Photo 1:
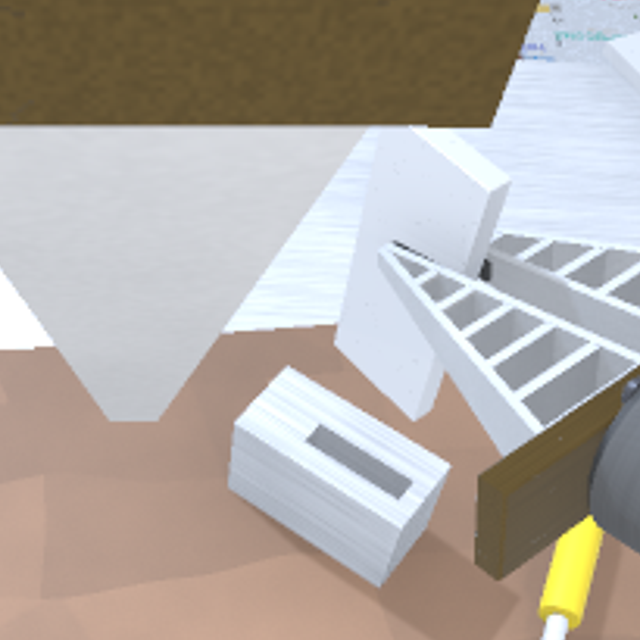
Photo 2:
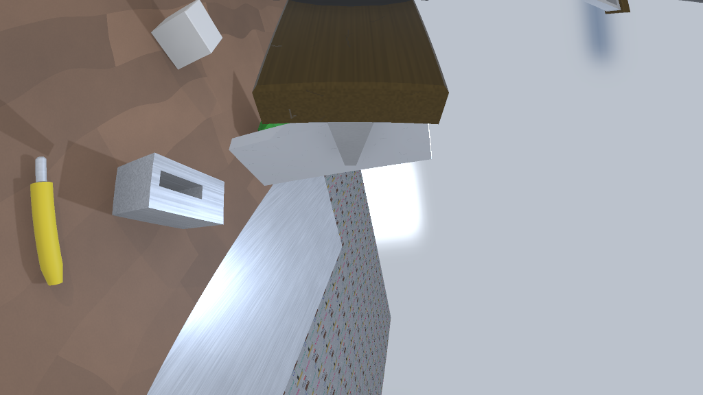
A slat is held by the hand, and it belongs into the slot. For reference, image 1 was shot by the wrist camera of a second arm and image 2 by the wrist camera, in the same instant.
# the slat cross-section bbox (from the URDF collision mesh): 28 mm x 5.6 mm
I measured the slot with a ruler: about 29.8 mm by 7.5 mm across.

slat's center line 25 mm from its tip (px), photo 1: (400, 309)
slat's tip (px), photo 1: (381, 377)
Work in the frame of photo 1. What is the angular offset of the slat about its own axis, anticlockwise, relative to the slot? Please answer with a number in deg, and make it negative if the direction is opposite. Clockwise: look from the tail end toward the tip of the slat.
-16
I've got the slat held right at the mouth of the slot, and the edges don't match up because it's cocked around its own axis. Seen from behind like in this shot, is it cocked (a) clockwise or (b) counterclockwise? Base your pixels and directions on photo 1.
a
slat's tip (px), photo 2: (248, 163)
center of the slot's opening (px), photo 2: (182, 185)
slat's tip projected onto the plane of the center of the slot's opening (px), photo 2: (181, 179)
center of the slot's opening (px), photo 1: (358, 461)
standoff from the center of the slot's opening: 4.13 cm
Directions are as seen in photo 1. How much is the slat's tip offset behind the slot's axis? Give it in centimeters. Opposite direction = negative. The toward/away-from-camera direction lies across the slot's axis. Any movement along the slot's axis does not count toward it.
-0.30
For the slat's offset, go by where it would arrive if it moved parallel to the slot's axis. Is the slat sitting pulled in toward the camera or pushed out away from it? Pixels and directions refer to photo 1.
Pulled in toward the camera, 3.0 mm.
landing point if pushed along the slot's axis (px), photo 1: (355, 469)
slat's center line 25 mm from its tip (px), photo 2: (302, 152)
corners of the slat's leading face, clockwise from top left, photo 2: (231, 138), (265, 175), (264, 185), (228, 149)
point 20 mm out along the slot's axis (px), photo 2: (211, 179)
